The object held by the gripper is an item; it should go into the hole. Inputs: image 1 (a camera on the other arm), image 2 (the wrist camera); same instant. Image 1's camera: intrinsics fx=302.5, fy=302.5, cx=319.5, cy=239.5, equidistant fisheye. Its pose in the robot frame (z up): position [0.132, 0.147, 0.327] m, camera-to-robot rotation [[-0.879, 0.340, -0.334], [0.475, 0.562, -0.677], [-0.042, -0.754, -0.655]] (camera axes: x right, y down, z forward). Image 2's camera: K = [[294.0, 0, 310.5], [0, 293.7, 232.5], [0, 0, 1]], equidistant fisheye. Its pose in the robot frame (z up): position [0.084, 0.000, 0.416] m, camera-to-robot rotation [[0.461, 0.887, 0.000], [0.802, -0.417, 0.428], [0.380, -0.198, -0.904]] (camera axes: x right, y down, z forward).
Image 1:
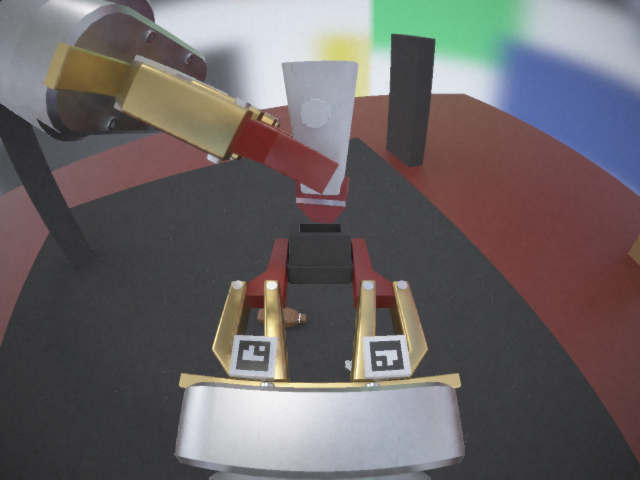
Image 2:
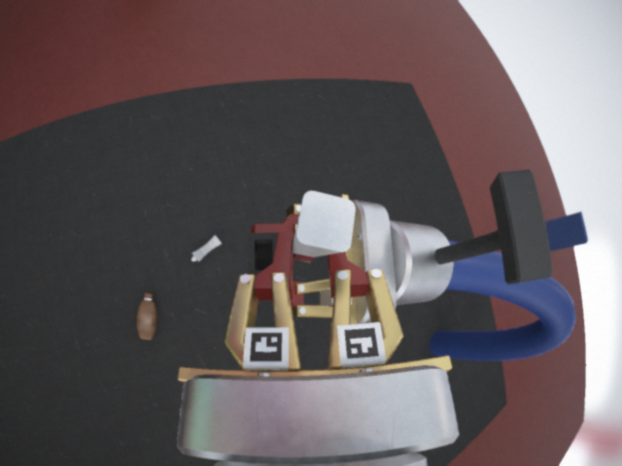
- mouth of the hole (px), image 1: x=319, y=228
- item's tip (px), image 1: x=323, y=220
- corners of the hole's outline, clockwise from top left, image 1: x=299, y=224, x=340, y=224, x=341, y=232, x=298, y=232
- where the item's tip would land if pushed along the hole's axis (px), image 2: x=300, y=251
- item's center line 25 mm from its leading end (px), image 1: x=322, y=156
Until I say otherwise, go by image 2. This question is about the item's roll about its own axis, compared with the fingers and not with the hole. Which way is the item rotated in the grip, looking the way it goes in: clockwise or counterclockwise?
clockwise
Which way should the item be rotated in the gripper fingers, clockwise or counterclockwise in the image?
Counterclockwise
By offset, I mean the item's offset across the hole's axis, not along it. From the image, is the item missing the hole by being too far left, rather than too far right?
No
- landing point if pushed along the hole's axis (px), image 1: x=323, y=247
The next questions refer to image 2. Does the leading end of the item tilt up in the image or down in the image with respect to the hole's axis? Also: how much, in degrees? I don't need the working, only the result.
0°
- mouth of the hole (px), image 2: x=263, y=254
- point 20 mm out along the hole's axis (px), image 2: x=260, y=248
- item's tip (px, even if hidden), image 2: x=301, y=248
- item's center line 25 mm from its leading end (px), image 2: x=310, y=238
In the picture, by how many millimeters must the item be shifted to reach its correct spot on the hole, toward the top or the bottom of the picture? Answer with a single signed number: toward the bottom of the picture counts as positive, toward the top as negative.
+2.2 mm
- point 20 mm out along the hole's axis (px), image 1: x=319, y=186
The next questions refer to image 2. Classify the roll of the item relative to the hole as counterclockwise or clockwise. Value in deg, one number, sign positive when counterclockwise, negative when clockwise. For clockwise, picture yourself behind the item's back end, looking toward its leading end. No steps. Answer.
-12
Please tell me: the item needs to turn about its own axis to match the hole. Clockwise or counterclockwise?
counterclockwise
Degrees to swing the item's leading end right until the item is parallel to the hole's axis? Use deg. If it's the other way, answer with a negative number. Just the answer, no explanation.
9
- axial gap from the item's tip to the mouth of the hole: 11.7 mm
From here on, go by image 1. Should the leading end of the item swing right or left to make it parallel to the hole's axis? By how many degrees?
0°
